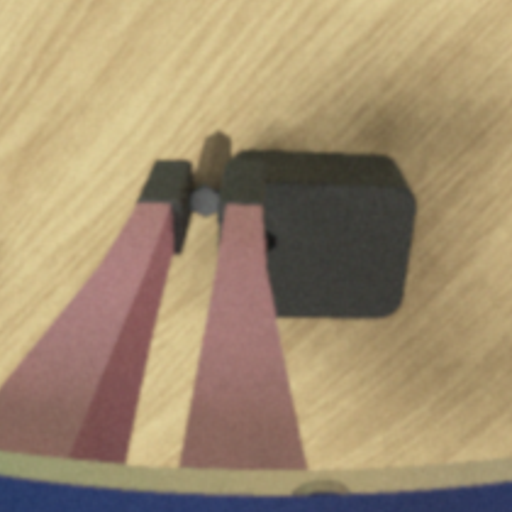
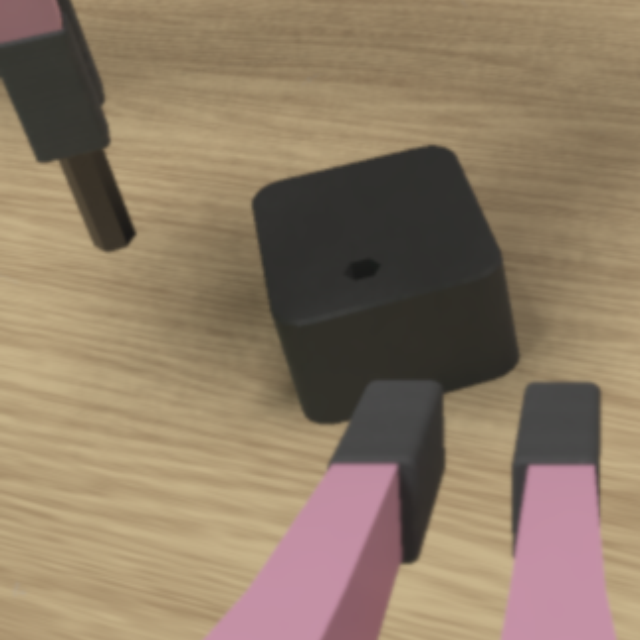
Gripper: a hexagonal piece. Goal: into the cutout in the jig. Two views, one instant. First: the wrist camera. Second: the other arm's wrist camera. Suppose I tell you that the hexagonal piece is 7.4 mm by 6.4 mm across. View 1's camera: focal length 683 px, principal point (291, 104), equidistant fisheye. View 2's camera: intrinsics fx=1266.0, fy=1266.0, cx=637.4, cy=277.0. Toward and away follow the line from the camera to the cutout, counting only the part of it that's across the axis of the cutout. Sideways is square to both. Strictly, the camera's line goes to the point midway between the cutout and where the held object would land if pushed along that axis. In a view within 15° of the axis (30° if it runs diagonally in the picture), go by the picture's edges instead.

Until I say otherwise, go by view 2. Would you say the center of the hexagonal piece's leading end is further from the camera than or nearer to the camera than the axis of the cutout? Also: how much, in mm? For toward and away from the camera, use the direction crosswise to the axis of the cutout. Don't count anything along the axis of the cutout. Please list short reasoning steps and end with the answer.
View 2: tip at (116, 242), cutout at (362, 269)
View 1: tip at (218, 143), cutout at (265, 241)
Let g be the gap along the axis, d the offset away from view 2's camera, and s the offset to the right in view 2
s ≈ -41.2 mm
In view 2 it looks 15.1 mm out along the axis: 0.83 g + 0.55 d + 0.05 s = 15.1
In view 1 it looks -10.4 mm across the axis (right is positive): 1.0 d = -10.4
Solving: g = 27.6 mm, d = -10.4 mm
So: 10.4 mm nearer
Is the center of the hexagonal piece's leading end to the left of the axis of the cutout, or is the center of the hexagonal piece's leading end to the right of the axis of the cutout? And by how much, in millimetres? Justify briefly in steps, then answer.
Tip at (116, 242), cutout at (362, 269)
Gap along the axis ≈ 27.6 mm
Pushed straight in, it lands at (163, 361)
Its miss has a component of 217.1 px to the left
Scale that way ≈ 5.27 px/mm
Offset = 217.1 / 5.27 = 41.2 mm
So: 41.2 mm left
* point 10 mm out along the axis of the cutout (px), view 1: (265, 257)
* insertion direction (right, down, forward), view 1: [-0.05, -0.28, 0.96]
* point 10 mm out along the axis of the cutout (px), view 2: (351, 229)
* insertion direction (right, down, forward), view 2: [0.08, 0.80, 0.59]
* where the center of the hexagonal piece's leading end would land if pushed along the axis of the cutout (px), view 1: (223, 110)
